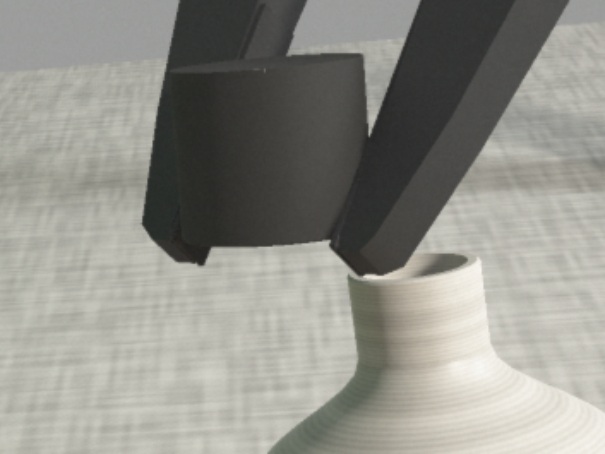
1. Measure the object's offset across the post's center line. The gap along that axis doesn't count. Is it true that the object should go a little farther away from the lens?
Yes
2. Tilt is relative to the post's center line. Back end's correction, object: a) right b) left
b
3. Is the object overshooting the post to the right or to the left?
left
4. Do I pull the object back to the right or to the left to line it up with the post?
right
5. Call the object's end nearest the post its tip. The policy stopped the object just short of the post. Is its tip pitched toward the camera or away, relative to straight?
Its tip is pitched toward the camera.
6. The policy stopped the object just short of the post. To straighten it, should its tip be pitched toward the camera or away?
Its tip should be pitched away from the camera.
